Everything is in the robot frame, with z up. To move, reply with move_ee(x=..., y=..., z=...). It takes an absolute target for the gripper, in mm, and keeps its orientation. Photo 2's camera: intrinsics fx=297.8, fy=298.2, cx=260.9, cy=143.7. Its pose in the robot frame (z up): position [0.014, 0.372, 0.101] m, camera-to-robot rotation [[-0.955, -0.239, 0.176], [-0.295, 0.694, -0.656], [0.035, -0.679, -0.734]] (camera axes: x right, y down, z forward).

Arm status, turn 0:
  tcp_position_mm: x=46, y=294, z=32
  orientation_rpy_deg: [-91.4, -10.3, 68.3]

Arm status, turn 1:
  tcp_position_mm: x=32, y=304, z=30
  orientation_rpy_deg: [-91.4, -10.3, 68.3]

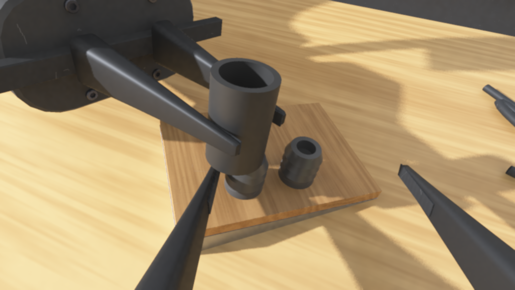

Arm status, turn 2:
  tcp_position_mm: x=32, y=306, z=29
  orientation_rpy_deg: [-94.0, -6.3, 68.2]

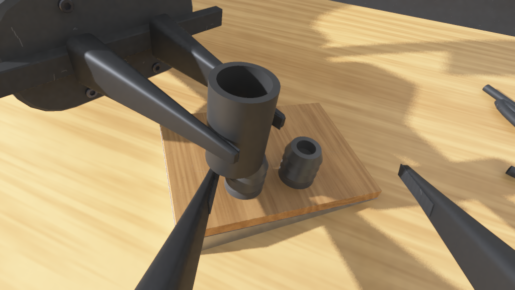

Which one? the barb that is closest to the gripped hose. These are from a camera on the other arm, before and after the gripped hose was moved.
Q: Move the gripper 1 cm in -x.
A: move_ee(x=22, y=306, z=29)

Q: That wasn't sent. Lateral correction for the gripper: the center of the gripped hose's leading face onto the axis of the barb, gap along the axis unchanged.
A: move_ee(x=27, y=303, z=28)

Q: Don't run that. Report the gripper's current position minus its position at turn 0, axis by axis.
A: x=-14, y=12, z=-3
